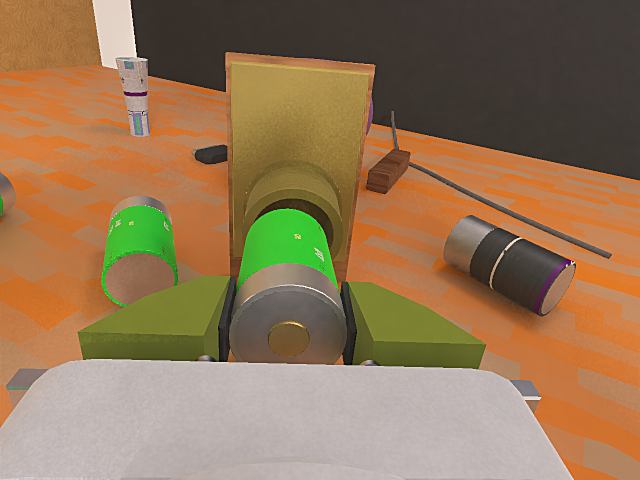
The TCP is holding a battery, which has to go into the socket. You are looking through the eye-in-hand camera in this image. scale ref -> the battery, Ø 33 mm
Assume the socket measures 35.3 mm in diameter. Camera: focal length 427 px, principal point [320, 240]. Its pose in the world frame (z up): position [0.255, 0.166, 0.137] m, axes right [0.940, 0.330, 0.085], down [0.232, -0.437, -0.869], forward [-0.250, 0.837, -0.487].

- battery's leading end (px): [286, 246]
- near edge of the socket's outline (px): [294, 198]
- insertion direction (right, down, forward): [-0.05, -0.49, 0.87]
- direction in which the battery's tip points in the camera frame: [-0.08, -0.40, 0.91]
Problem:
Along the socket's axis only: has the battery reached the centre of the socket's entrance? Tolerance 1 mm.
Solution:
no
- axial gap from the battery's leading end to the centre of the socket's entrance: 11.0 mm
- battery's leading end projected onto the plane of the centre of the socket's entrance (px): [286, 233]
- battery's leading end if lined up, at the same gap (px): [292, 248]
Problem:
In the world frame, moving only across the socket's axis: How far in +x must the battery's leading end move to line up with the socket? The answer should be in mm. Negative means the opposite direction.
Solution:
+2.4
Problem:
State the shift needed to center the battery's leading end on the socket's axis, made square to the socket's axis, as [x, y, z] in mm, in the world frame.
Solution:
[2.4, 1.0, -0.8]
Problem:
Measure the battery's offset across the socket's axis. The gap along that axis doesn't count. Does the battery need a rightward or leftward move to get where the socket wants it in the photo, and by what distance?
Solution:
Rightward, 2.6 mm
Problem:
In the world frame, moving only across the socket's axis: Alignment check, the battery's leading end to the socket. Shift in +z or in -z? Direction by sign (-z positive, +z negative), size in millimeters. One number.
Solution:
+0.8
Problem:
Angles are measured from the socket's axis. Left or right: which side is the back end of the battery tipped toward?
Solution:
Right
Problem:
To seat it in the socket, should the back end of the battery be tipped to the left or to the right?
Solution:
left
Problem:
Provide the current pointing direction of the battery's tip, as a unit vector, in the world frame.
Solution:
[-0.40, 0.91, -0.11]
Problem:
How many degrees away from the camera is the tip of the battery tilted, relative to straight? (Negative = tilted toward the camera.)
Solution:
6.2°
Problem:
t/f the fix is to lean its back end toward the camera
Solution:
false
